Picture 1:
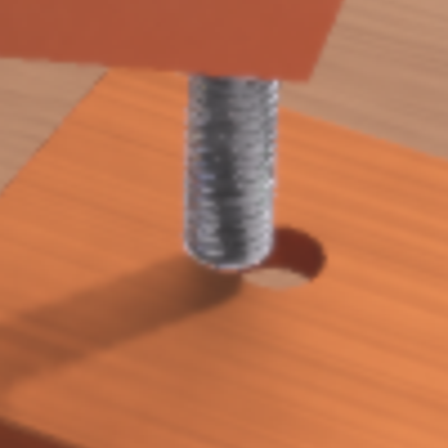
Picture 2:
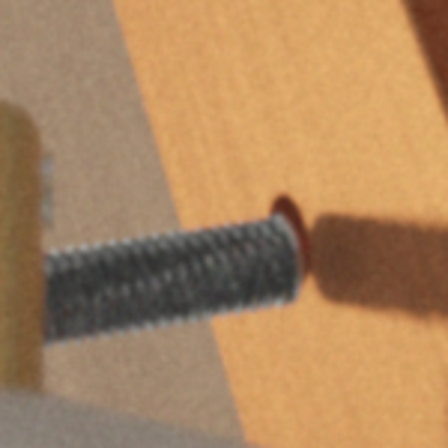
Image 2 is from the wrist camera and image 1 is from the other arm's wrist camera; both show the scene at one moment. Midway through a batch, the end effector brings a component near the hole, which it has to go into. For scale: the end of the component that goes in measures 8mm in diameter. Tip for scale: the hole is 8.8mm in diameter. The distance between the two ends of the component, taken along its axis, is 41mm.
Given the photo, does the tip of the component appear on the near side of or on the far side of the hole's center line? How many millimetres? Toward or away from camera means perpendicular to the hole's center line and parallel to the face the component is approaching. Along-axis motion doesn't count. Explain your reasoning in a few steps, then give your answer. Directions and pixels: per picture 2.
Picture 2: tip at (285, 260), hole at (288, 243)
Picture 1: tip at (227, 245), hole at (277, 256)
Let g be the gap along the axis, d the offset away from picture 2's camera, and s the offset downward in picture 2
s ≈ 1.4 mm
In picture 2 it looks 0.4 mm out along the axis: 0.91 g + 0.42 d = 0.4
In picture 1 it looks -4.5 mm across the axis (right is positive): 0.74 d - 0.67 s = -4.5
Solving: g = 2.7 mm, d = -4.8 mm
Answer: near side, 4.8 mm
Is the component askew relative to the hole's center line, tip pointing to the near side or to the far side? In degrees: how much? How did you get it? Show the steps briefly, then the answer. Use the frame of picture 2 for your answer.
Tip at (285, 260)
20 mm back along its center line: (60, 297)
If it were straight, that would be at (60, 286)
The difference has a component of 1.4 px to the far side
At about 3.92 px/mm, that's 1.4 / 3.92 = 0.4 mm
Its rear end leans asin(0.4 / 20) = 1° that way, so its tip points to the near side
Answer: near side, 1°
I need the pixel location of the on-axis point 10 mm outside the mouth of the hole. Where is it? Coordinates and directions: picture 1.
(283, 167)
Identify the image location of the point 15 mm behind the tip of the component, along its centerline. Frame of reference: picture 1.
(232, 104)
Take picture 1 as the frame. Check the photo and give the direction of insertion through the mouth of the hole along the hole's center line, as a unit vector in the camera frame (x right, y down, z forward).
[-0.01, 0.70, 0.71]
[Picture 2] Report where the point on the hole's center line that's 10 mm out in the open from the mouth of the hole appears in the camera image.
(180, 255)
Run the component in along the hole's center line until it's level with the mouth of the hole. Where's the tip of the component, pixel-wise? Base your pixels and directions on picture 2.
(313, 257)
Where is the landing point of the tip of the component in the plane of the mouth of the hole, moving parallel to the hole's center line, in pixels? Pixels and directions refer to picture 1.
(225, 268)
